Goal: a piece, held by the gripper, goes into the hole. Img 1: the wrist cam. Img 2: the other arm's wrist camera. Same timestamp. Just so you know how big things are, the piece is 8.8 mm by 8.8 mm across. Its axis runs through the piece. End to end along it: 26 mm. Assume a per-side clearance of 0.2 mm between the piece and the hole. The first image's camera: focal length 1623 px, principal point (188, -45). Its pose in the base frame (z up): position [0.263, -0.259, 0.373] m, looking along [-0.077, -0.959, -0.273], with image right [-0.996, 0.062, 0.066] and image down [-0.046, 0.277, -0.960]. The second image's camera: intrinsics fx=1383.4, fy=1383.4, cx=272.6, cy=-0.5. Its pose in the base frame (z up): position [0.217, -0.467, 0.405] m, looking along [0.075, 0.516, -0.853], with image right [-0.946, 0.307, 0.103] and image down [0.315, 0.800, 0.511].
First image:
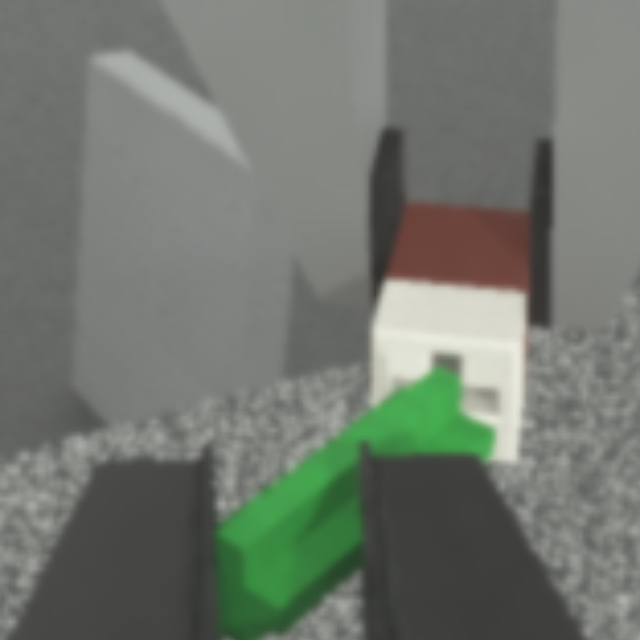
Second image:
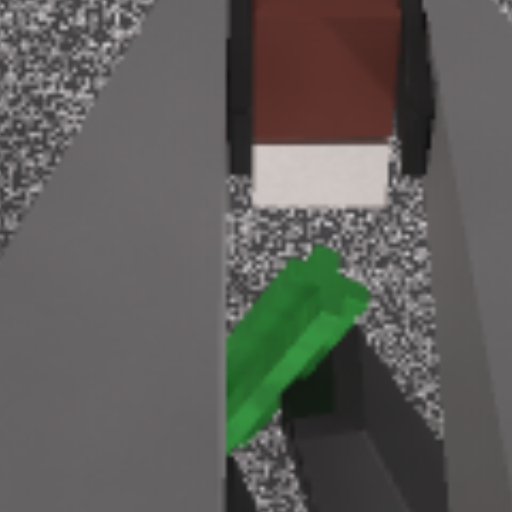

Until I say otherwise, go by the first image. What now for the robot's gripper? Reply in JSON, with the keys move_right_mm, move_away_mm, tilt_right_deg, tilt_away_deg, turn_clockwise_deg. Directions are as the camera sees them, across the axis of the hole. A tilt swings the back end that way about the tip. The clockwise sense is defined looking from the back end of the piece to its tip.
{"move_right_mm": -0.6, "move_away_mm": 6.1, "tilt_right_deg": 28, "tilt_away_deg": -3, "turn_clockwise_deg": 0}

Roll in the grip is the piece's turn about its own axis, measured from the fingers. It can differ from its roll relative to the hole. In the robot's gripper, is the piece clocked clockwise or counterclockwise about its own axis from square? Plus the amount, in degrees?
1° clockwise
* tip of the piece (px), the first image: (448, 418)
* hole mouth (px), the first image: (444, 399)
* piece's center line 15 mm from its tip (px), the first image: (331, 512)
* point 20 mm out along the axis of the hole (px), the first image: (415, 556)
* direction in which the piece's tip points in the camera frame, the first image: [0.68, -0.27, 0.68]
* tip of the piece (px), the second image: (330, 281)
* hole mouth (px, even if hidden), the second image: (316, 162)
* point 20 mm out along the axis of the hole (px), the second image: (311, 298)
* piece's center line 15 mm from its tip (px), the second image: (258, 368)
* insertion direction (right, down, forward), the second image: [0.01, -0.79, -0.61]
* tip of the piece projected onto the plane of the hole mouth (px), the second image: (334, 206)
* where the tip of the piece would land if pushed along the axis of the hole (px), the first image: (461, 343)
